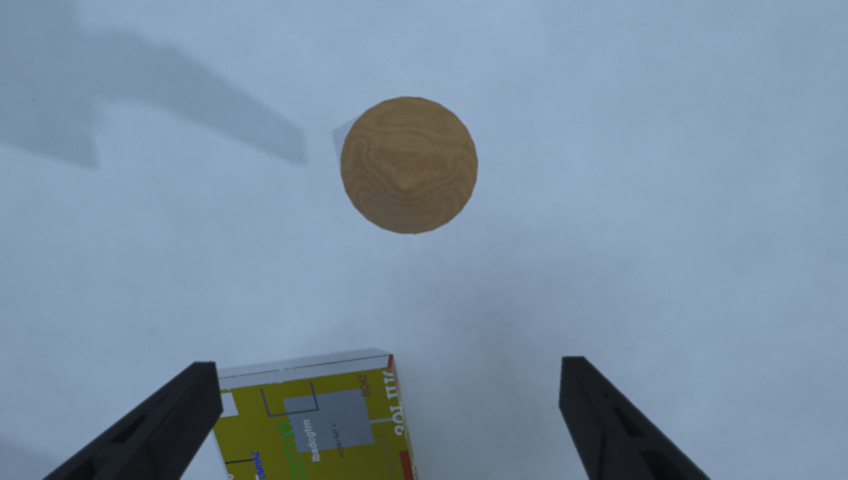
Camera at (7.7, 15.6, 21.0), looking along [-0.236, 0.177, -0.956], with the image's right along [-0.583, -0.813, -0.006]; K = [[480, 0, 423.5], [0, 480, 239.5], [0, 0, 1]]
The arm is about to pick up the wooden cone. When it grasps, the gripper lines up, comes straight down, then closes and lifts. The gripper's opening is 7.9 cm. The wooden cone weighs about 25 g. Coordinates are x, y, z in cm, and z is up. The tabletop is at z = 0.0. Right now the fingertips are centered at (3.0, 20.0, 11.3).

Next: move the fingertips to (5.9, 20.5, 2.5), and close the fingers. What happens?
It slips out as the fingers close.
